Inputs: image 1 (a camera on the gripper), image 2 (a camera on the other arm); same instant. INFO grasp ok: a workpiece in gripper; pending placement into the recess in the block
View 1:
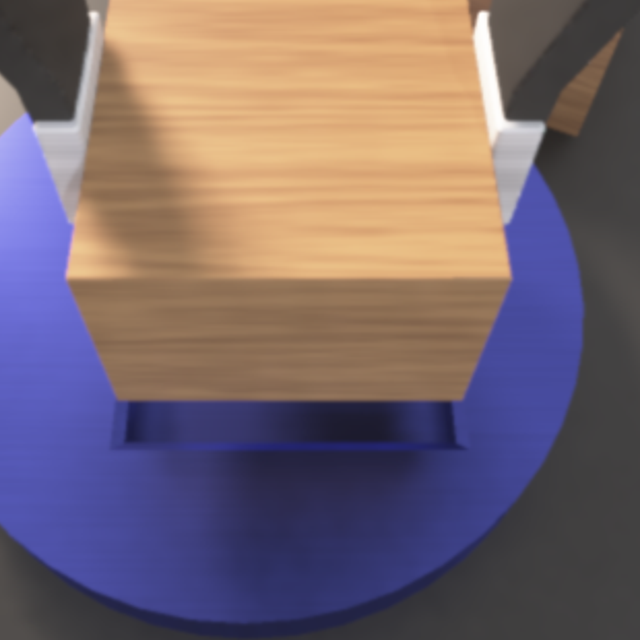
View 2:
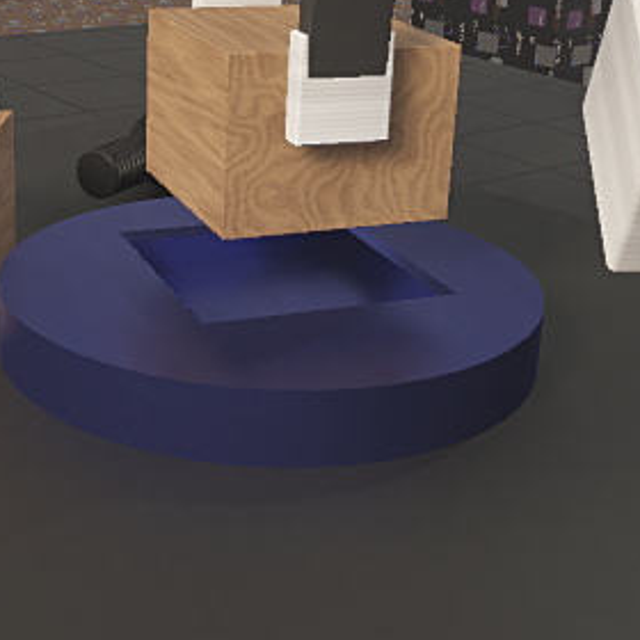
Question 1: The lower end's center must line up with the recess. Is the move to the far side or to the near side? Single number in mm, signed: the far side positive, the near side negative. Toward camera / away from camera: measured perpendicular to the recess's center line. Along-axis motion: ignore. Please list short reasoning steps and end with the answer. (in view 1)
View 1: lower end at (289, 252), recess at (290, 289)
View 2: lower end at (290, 193), recess at (280, 261)
Let g be the gap along the axis, d the offset away from view 1's camera, and s the offset to the right in view 1
s ≈ -0.1 mm
In view 1 it looks 6.6 mm out along the axis: 0.47 g + 0.89 d = 6.6
In view 2 it looks 16.5 mm out along the axis: 0.94 g - 0.14 d + 0.31 s = 16.5
Solving: g = 17.3 mm, d = -1.7 mm
So: 1.7
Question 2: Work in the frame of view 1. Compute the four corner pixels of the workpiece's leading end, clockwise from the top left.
(148, 130), (431, 129), (461, 400), (118, 401)
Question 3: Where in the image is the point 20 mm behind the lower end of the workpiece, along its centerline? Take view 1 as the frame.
(289, 189)
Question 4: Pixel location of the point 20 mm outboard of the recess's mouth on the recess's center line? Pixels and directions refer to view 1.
(290, 236)
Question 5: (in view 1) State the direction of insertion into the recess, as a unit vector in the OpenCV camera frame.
[0.00, 0.56, 0.83]
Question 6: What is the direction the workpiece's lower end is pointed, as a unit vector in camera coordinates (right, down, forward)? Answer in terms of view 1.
[0.00, 0.57, 0.82]
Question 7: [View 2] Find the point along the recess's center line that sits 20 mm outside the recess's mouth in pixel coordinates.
(284, 183)
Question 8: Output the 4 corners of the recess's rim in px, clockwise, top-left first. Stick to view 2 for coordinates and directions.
(128, 234), (338, 215), (445, 291), (207, 319)
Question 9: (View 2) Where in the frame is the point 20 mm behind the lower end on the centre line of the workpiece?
(294, 113)
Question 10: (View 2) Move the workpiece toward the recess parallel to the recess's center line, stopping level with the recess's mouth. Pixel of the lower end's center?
(286, 261)
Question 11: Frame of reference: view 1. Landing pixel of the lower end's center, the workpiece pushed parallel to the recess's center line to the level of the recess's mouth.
(289, 297)
